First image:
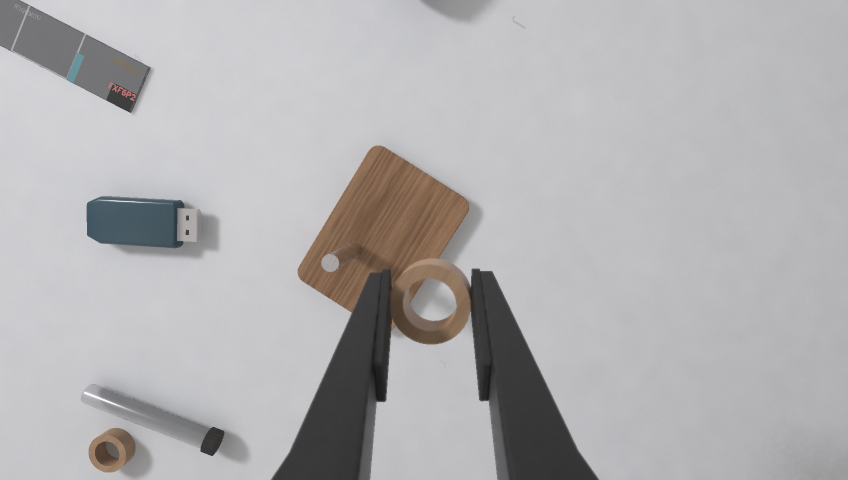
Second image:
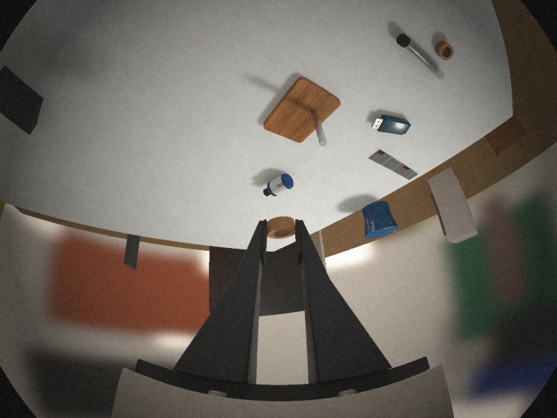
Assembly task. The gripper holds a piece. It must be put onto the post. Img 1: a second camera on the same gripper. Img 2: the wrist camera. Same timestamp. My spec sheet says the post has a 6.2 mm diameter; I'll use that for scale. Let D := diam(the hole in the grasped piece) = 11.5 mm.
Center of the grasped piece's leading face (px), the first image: (433, 296)
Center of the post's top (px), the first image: (330, 263)
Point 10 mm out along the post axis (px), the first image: (322, 267)
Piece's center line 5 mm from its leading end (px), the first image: (430, 301)
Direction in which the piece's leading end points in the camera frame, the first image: [0.13, -0.14, 0.98]
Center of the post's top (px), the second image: (323, 143)
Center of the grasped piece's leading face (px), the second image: (280, 222)
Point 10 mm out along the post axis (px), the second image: (325, 153)
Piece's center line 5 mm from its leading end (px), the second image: (281, 229)
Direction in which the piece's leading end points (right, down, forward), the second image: [-0.13, -0.87, 0.47]
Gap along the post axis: 63.6 mm
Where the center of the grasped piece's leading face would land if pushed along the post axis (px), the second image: (274, 146)
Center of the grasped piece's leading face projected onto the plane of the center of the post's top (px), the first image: (444, 260)
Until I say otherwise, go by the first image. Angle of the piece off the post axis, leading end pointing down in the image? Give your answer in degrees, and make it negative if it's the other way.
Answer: -3
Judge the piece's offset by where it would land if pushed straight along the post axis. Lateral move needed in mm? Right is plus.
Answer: -39.3 mm
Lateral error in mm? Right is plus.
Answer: 39.3 mm
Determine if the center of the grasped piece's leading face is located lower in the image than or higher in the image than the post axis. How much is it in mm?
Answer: Higher, 1.2 mm
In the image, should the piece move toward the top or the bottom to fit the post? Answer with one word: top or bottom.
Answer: bottom
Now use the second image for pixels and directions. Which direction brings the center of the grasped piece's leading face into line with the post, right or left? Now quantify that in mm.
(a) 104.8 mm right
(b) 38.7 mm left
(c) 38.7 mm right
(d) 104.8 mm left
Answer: c
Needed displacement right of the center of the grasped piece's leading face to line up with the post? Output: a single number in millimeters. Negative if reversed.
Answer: 38.7
